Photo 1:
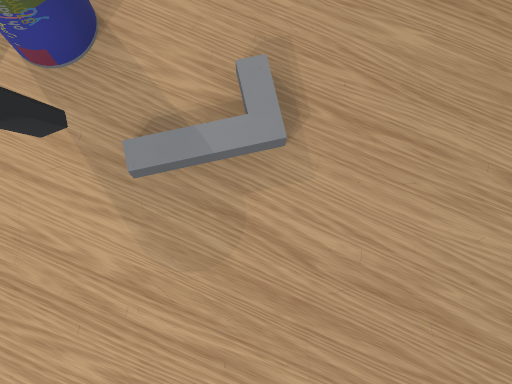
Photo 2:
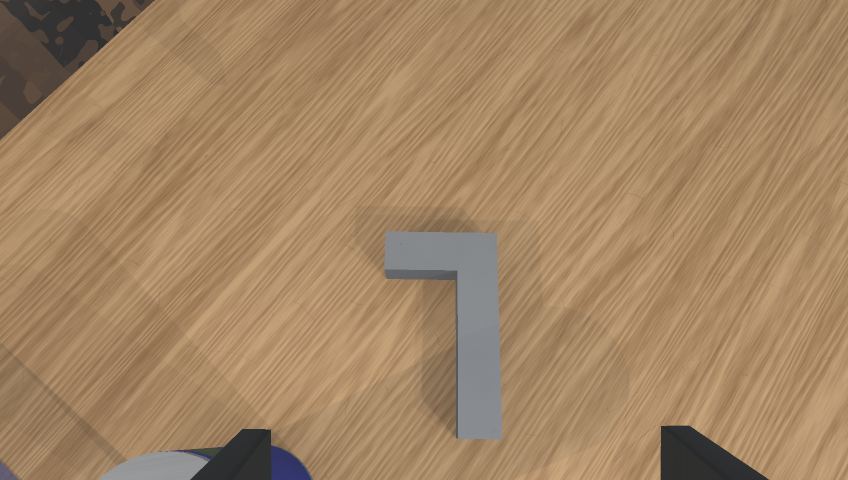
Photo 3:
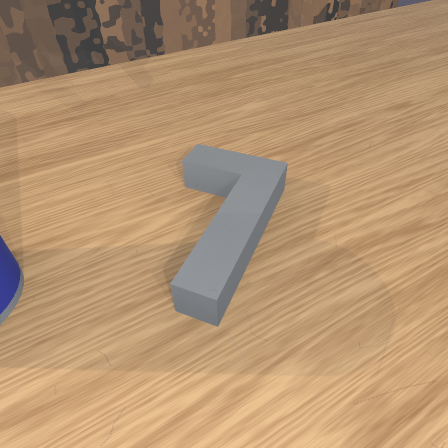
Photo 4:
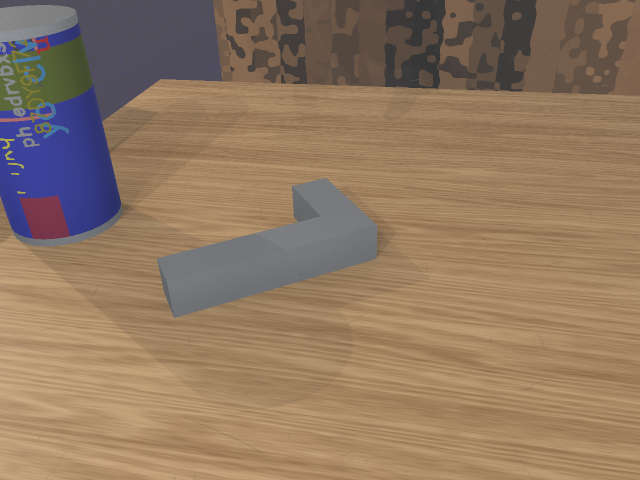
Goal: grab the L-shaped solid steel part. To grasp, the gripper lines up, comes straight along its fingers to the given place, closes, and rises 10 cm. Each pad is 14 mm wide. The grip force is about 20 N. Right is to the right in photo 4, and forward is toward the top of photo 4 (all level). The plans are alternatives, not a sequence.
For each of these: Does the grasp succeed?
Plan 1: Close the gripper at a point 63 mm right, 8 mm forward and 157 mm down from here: No
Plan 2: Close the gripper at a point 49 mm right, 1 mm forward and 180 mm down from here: Yes
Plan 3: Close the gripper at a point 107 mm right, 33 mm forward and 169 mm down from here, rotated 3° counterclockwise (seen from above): No
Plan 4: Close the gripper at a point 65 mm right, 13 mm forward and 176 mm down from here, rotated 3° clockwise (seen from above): Yes
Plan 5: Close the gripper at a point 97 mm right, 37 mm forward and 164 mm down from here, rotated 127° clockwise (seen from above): No
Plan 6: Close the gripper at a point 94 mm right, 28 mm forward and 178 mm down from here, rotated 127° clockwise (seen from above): Yes
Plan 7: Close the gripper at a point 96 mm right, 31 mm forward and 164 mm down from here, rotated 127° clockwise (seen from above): No
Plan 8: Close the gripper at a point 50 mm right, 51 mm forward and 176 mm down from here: No
